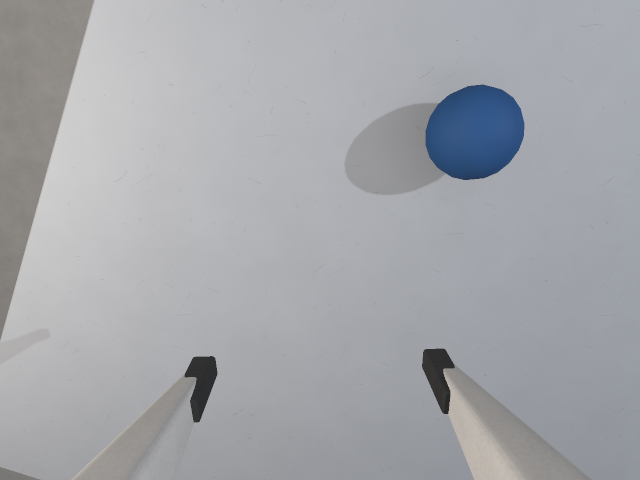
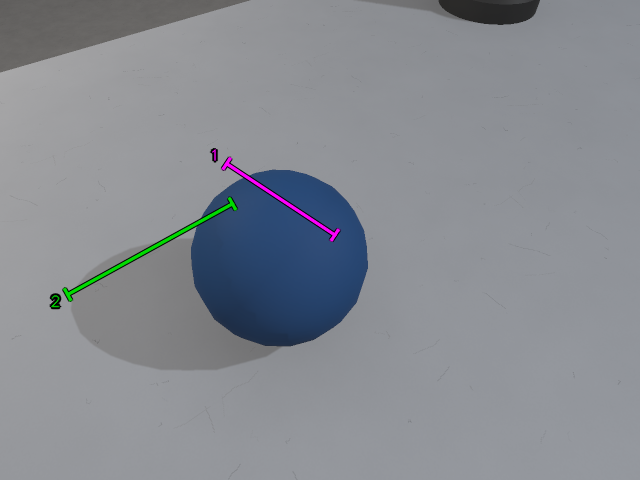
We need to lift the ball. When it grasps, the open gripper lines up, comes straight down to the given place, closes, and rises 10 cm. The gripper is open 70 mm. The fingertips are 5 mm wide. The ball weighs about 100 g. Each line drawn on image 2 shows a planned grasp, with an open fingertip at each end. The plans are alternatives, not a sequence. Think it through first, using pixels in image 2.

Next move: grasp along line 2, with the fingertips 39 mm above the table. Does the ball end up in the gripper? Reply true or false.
Open fingertips: [67, 294] and [232, 203]
Way in: a finger hits the ball at [236, 186].
Answer: false

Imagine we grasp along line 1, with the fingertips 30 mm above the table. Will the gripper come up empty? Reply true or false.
Open fingertips: [226, 163] and [334, 235]
Way in: a finger hits the ball at [332, 191].
Answer: true
